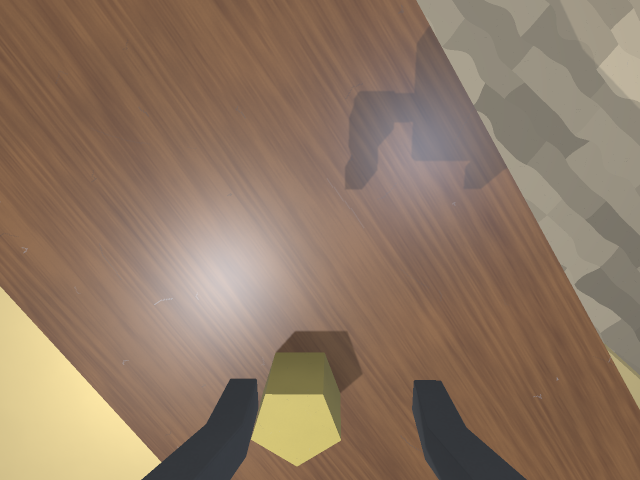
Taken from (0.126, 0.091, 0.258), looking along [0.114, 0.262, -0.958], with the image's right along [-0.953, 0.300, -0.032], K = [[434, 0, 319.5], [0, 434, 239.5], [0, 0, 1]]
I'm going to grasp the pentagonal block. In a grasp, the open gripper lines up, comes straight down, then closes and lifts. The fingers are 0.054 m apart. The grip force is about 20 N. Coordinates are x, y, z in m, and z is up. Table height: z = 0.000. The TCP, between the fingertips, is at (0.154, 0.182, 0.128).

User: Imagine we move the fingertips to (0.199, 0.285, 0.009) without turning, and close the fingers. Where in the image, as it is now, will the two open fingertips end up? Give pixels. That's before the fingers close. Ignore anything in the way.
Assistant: (275, 425) and (354, 426)

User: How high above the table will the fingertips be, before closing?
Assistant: 0.009 m

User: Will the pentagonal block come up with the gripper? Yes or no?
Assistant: No

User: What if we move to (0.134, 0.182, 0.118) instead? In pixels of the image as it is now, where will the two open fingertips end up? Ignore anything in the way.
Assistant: (312, 364) and (461, 365)

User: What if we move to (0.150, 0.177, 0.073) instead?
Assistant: (282, 311) and (398, 311)
